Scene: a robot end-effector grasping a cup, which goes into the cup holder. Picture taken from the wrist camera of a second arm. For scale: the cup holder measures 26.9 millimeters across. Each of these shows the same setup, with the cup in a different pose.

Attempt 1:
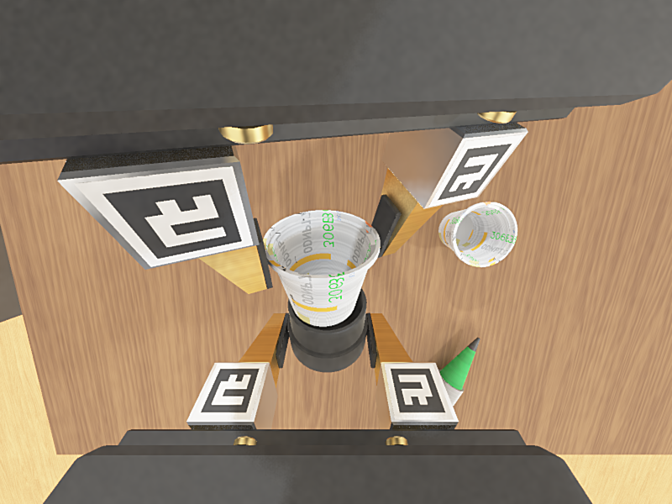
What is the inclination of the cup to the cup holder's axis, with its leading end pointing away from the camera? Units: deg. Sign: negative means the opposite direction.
0
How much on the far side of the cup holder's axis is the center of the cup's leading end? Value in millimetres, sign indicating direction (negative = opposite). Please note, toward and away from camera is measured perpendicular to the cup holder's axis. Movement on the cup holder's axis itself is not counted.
-0.5
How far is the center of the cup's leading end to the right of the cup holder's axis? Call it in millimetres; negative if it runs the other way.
-1.3
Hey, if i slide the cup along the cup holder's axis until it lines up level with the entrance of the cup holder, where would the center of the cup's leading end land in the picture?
(324, 300)

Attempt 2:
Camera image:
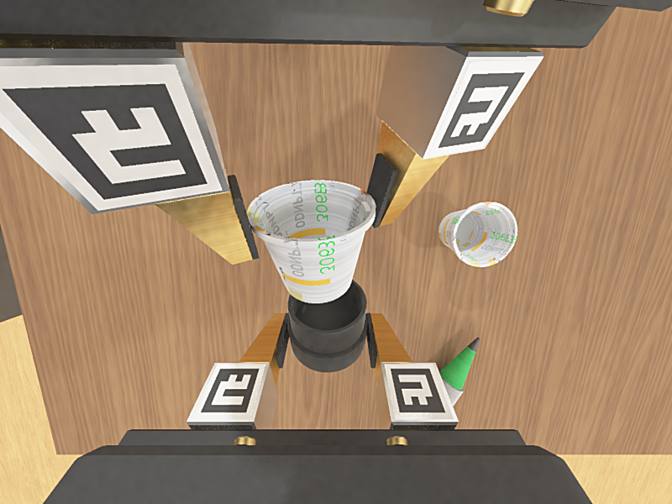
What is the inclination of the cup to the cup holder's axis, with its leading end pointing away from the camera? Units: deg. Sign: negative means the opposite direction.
1
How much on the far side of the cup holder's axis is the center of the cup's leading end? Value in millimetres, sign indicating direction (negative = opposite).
0.9
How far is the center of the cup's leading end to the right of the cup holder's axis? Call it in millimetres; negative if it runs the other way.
-3.0
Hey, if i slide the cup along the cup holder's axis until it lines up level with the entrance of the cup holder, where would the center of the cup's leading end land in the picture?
(319, 297)

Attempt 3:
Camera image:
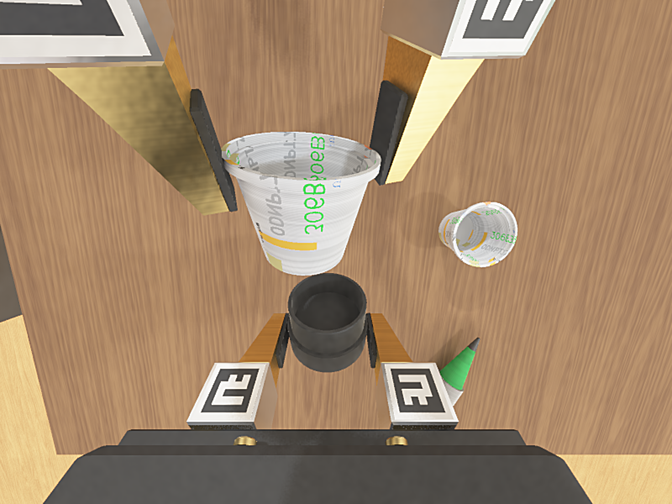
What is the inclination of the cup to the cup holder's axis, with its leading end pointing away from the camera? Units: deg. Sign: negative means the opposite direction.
2
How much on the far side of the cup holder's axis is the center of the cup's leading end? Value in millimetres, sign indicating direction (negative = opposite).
-1.7
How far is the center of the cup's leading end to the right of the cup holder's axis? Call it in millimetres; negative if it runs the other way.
-6.5
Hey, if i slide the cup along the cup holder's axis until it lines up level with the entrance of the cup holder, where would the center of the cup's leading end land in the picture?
(310, 303)
